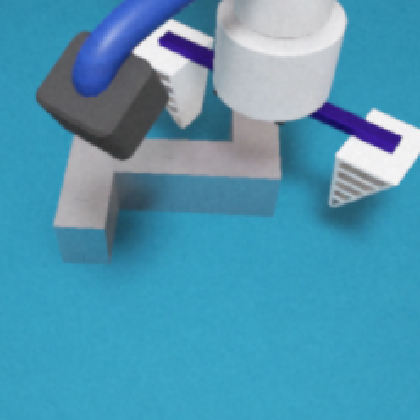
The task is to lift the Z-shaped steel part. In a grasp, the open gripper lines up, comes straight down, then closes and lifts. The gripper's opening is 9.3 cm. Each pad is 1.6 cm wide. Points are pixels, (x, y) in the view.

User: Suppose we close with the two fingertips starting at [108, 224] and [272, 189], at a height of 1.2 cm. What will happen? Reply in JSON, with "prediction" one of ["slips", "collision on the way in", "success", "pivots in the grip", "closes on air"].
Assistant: {"prediction": "collision on the way in"}
